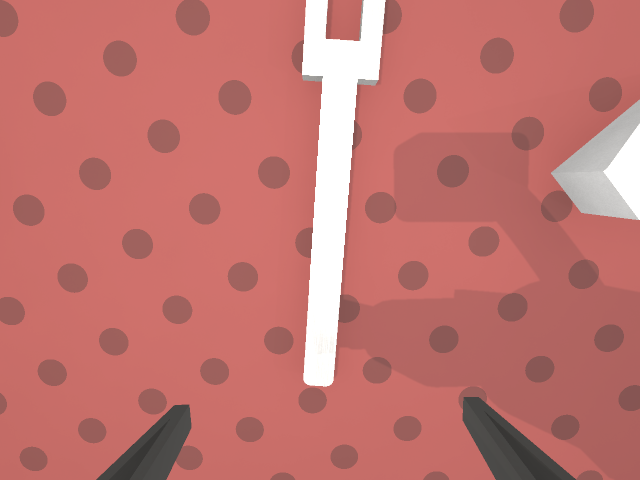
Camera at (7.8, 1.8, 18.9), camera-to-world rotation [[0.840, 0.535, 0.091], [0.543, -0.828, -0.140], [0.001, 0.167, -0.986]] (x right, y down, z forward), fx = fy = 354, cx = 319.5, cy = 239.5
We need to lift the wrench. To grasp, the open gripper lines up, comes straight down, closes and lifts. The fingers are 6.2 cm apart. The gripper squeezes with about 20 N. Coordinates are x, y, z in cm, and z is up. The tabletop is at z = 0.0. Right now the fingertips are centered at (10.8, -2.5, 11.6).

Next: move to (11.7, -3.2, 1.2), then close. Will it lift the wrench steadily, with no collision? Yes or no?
No

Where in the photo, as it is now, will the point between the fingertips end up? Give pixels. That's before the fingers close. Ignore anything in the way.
(329, 301)

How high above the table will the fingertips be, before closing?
1.2 cm

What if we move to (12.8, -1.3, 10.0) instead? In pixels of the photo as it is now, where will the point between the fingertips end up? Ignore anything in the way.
(412, 377)
